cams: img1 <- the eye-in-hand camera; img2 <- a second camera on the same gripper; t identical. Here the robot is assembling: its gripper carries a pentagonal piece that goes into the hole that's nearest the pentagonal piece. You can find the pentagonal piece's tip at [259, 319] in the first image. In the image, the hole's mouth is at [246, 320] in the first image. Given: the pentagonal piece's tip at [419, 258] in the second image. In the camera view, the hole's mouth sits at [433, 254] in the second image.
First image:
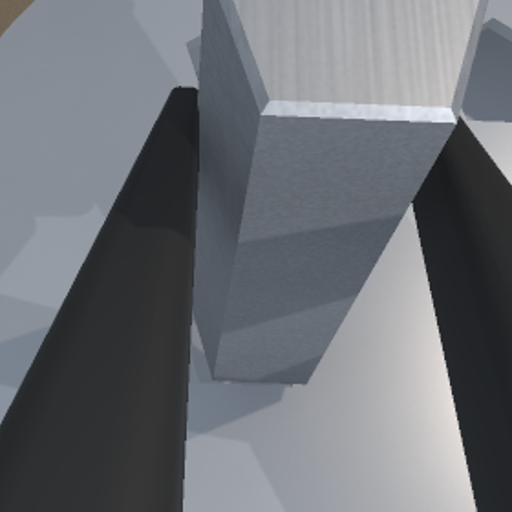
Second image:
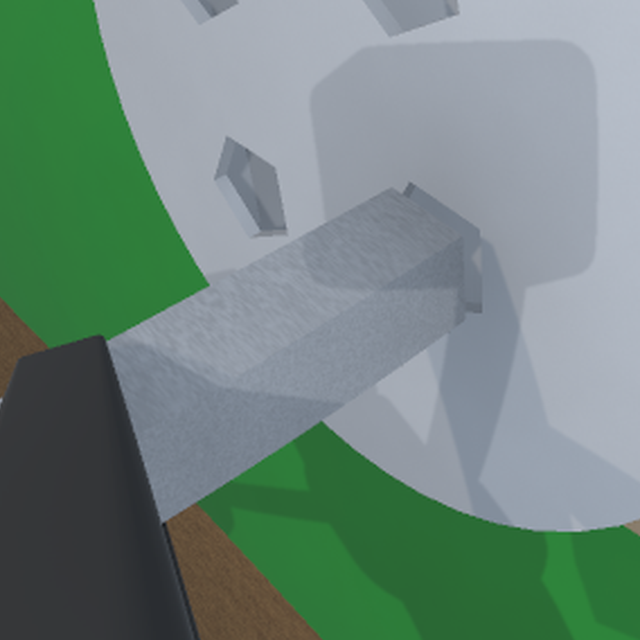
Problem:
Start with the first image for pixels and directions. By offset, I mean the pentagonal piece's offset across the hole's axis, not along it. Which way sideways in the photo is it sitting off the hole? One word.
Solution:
right
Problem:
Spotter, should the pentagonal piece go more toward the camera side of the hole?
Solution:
No
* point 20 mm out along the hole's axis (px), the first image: [252, 296]
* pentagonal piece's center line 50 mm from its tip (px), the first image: [280, 247]
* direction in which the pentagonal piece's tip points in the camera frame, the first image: [-0.01, 0.49, 0.87]
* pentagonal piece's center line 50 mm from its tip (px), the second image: [261, 355]
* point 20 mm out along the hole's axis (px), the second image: [379, 288]
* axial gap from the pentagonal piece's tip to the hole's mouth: 7.1 mm
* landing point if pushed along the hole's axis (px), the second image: [437, 246]
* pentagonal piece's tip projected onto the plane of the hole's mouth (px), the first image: [256, 327]
